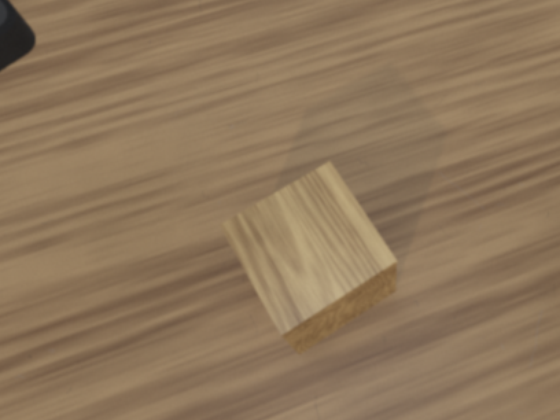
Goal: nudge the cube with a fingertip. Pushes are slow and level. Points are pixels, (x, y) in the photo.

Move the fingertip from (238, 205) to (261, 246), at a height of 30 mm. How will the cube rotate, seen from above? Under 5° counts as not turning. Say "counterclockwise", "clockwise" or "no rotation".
counterclockwise
